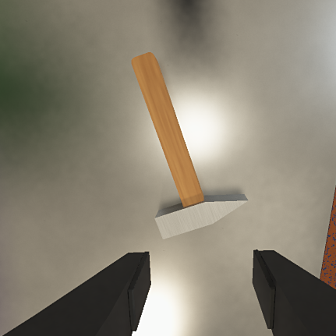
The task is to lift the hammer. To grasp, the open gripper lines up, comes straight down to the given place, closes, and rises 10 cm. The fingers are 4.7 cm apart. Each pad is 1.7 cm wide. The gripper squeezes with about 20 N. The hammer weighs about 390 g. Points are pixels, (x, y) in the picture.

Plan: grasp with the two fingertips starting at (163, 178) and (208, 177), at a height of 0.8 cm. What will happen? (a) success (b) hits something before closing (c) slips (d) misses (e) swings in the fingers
a
